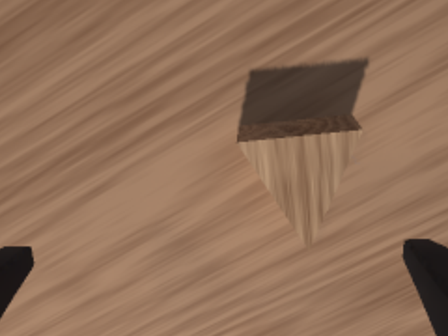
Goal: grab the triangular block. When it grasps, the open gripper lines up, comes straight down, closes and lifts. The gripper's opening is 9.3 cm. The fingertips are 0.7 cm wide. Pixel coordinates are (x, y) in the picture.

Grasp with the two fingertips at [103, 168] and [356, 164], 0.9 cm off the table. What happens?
It's held firmly, and lifts cleanly.
